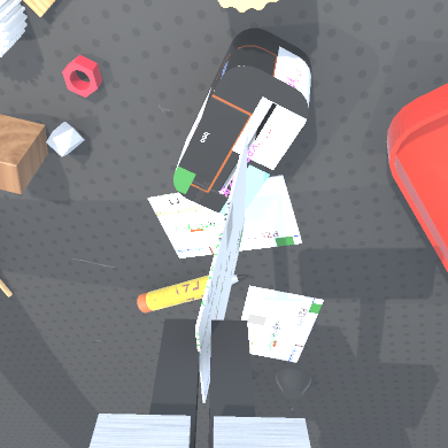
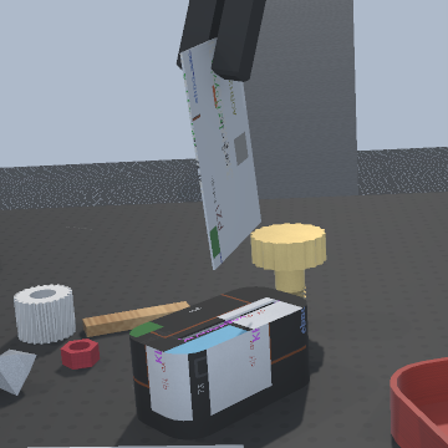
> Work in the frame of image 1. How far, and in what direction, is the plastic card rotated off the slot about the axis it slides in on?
24 degrees counterclockwise
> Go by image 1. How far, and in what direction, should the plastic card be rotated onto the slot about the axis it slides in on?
24 degrees clockwise
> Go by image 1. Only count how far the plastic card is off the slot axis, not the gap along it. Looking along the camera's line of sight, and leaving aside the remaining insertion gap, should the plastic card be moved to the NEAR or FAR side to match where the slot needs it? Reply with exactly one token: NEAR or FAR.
FAR
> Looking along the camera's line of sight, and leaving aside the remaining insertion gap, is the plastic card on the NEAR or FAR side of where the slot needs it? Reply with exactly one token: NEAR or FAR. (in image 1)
NEAR
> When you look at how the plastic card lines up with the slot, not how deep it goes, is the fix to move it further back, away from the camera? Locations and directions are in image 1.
Yes
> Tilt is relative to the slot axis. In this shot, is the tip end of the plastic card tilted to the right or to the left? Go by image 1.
It's tilted to the right.
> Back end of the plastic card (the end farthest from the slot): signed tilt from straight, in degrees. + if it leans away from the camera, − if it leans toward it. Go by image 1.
6°
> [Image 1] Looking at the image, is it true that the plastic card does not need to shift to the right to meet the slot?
Yes
